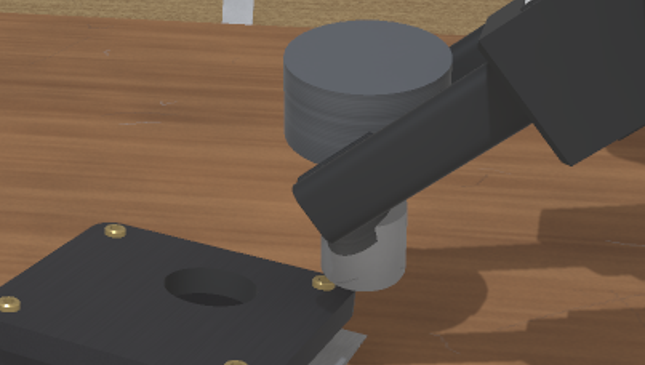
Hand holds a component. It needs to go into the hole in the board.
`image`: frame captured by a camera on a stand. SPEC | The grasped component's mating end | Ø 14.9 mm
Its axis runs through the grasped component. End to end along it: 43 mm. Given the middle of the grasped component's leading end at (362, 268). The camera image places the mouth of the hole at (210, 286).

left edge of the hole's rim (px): (163, 280)
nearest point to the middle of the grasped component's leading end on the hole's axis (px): (211, 271)
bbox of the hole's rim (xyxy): [163, 267, 258, 306]
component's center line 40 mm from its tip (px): (366, 71)
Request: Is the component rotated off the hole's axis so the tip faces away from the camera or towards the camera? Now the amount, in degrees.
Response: away, 12 deg
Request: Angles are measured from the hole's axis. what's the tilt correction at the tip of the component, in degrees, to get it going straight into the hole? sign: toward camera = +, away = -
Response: +12°
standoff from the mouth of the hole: 0.29 cm
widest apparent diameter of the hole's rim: 95 px
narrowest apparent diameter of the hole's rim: 38 px
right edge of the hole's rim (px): (257, 292)
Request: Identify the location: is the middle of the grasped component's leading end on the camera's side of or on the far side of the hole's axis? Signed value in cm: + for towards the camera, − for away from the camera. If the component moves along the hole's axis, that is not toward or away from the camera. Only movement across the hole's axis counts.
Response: -0.96
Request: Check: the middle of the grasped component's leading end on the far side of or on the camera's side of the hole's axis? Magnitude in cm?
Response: far side, 0.96 cm
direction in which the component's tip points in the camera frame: [0.09, 0.87, 0.48]
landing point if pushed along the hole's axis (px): (361, 283)
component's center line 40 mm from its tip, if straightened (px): (388, 54)
